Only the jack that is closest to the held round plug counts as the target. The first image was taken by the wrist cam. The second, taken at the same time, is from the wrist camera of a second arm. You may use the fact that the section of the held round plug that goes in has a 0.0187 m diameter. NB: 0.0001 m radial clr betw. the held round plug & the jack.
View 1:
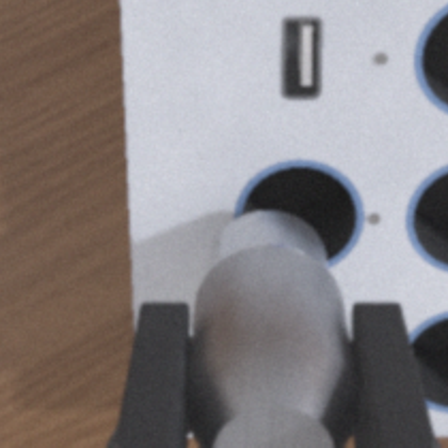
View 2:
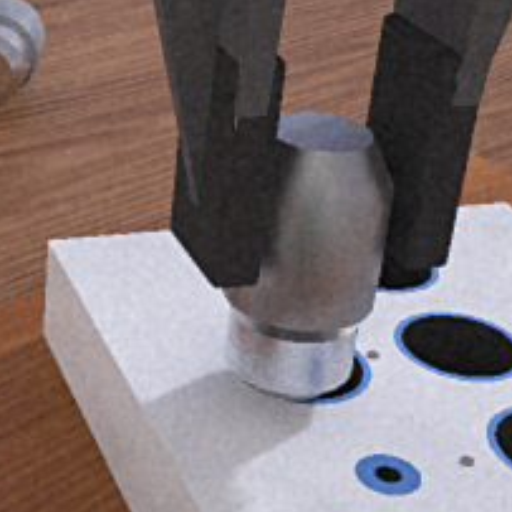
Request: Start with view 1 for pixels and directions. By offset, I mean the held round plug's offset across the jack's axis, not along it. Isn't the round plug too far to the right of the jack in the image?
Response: No
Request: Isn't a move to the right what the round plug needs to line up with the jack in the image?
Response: Yes
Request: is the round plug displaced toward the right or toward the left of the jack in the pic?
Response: toward the left
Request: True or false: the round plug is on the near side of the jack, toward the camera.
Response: False
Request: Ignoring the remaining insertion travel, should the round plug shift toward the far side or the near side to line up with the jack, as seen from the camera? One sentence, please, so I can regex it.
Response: It should shift toward the near side.
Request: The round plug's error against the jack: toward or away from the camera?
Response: Away
